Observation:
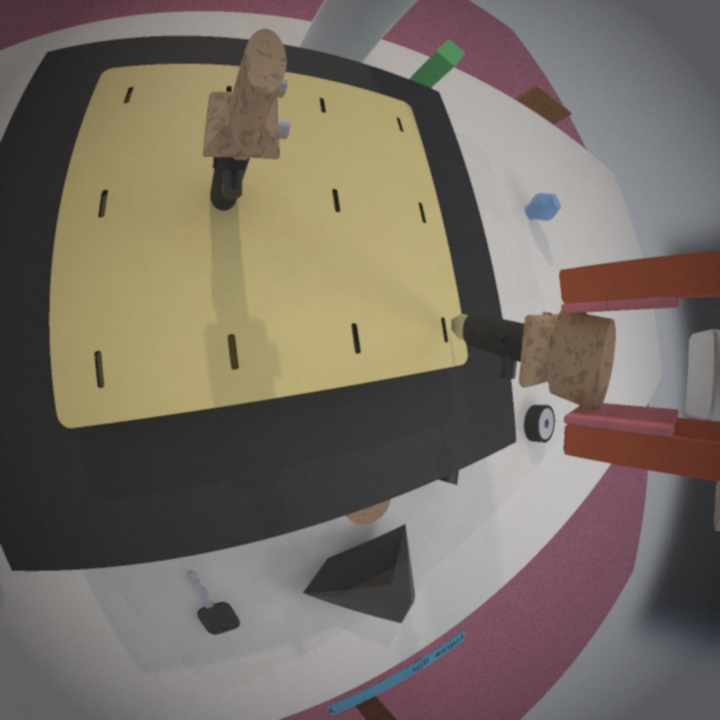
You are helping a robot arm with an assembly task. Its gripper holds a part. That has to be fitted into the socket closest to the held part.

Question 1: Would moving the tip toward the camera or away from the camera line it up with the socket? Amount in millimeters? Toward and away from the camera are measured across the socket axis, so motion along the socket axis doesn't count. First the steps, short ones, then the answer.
Tip at (451, 324), socket at (444, 329)
Gap along the axis ≈ 2.5 mm
Pushed straight in, it lands at (447, 325)
Its miss has a component of 3.8 px away from the camera
Scale that way ≈ 1.67 px/mm
Offset = 3.8 / 1.67 = 2.3 mm
So: Toward, 2.3 mm
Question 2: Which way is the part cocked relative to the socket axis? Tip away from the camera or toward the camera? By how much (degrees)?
Away, 10°
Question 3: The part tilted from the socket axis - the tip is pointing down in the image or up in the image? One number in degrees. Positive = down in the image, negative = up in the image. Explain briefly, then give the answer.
Tip at (451, 324)
50 mm back along its center line: (547, 349)
If it were straight, that would be at (556, 300)
The difference has a component of 45.4 px down in the image
At about 3.25 px/mm, that's 45.4 / 3.25 = 14.0 mm
Its tail end leans asin(14.0 / 50) = 16° that way, so its tip points up in the image
So: -16
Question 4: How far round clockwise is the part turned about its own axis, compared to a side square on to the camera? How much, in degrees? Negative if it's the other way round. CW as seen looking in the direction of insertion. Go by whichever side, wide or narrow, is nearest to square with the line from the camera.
-14
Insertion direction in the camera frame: [-0.47, 0.08, 0.88]
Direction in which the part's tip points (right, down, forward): [-0.36, -0.24, 0.90]
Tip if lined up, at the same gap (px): (448, 329)
